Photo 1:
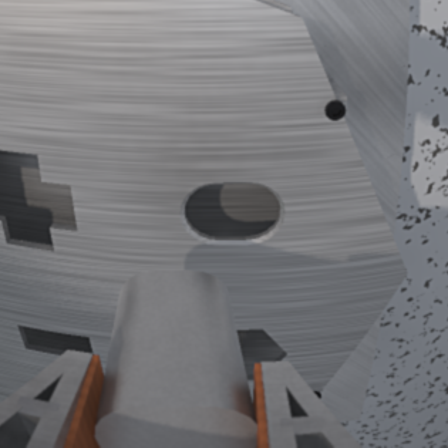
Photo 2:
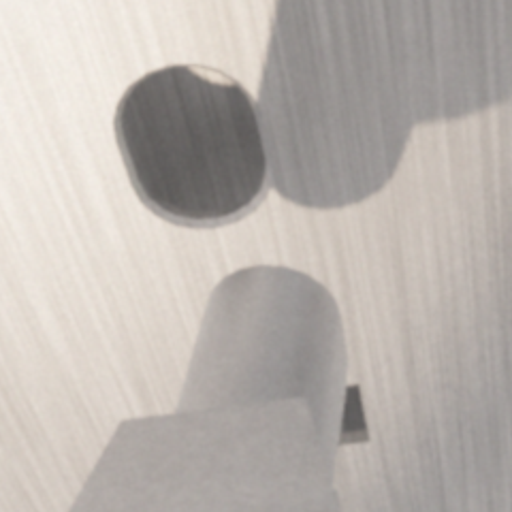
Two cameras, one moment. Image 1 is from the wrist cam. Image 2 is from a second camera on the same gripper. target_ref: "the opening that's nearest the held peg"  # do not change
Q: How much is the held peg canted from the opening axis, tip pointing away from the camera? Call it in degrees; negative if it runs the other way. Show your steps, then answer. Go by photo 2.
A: Tip at (277, 341)
10 mm back along its center line: (265, 399)
If it were straight, that would be at (278, 404)
The difference has a component of 4.0 px nearer to the camera
At about 5.96 px/mm, that's 4.0 / 5.96 = 0.7 mm
Its rear end leans asin(0.7 / 10) = 4° that way, so its tip points further from the camera
Answer: 4
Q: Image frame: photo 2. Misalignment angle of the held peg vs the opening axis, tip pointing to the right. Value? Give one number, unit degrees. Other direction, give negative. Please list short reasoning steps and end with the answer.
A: Tip at (277, 341)
10 mm back along its center line: (265, 399)
If it were straight, that would be at (278, 404)
The difference has a component of 13.0 px to the left
At about 8.89 px/mm, that's 13.0 / 8.89 = 1.5 mm
Its rear end leans asin(1.5 / 10) = 9° that way, so its tip points to the right
Answer: 9
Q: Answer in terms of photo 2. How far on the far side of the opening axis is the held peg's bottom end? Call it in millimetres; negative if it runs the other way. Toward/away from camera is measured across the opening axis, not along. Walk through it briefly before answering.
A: Photo 2: tip at (277, 341), opening at (194, 152)
Photo 1: tip at (174, 301), opening at (232, 215)
Let g be the gap along the axis, d the offset away from photo 2's camera, and s the offset to the right in photo 2
s ≈ 10.7 mm
In photo 2 it looks 21.0 mm out along the axis: 0.59 g + 0.81 d - 0.05 s = 21.0
In photo 1 it looks -12.1 mm across the axis (right is positive): -0.97 d - 0.23 s = -12.1
Solving: g = 22.9 mm, d = 9.9 mm
Answer: 9.9
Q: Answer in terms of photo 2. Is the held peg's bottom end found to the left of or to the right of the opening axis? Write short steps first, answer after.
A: Tip at (277, 341), opening at (194, 152)
Gap along the axis ≈ 23.0 mm
Pushed straight in, it lands at (276, 217)
Its miss has a component of 83.7 px to the right
Scale that way ≈ 7.81 px/mm
Offset = 83.7 / 7.81 = 10.7 mm
Answer: Right
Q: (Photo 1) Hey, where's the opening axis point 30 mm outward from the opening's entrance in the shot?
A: (234, 295)
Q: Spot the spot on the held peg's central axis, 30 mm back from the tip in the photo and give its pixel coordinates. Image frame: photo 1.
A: (176, 400)
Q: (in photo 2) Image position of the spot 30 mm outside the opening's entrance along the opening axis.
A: (183, 319)
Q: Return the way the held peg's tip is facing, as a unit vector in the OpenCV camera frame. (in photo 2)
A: [0.17, -0.70, 0.69]
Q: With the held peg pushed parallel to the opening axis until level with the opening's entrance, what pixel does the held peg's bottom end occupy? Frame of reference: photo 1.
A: (183, 241)
